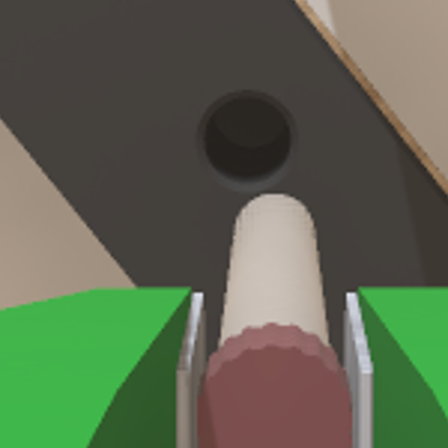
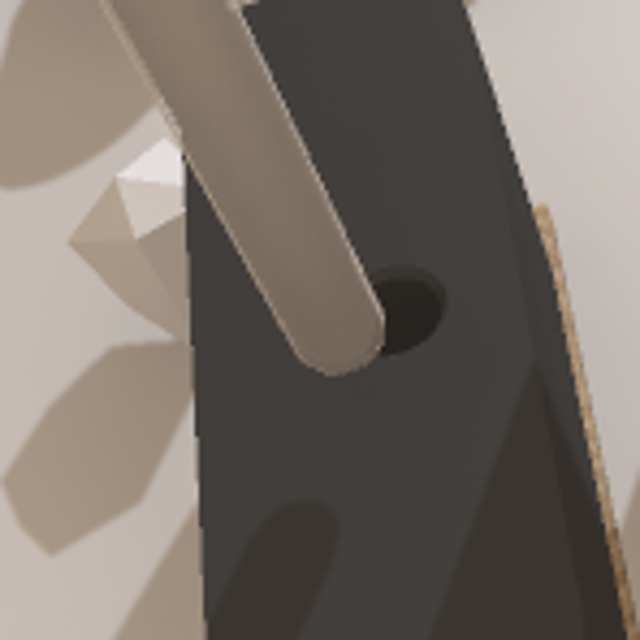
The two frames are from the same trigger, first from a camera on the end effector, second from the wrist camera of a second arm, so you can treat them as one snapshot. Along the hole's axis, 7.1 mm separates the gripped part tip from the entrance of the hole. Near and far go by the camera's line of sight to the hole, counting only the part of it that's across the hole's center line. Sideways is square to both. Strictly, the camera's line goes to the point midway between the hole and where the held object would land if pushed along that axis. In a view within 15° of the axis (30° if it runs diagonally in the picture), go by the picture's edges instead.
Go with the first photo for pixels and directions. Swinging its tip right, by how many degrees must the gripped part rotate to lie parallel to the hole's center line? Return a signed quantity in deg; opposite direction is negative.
0
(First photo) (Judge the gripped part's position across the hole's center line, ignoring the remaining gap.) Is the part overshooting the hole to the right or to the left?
right
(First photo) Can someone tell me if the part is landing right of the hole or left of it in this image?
It's landing right of it.
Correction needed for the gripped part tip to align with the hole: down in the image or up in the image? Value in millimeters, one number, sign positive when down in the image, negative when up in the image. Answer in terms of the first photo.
-8.6
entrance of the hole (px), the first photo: (247, 141)
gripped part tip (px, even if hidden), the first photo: (274, 231)
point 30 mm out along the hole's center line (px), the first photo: (242, 181)
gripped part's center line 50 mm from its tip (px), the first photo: (274, 344)
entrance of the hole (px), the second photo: (390, 310)
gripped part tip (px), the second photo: (343, 340)
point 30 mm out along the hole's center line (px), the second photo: (279, 72)
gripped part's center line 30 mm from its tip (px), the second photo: (212, 86)
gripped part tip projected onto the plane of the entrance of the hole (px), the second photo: (367, 388)
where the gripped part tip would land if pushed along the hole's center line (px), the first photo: (274, 220)
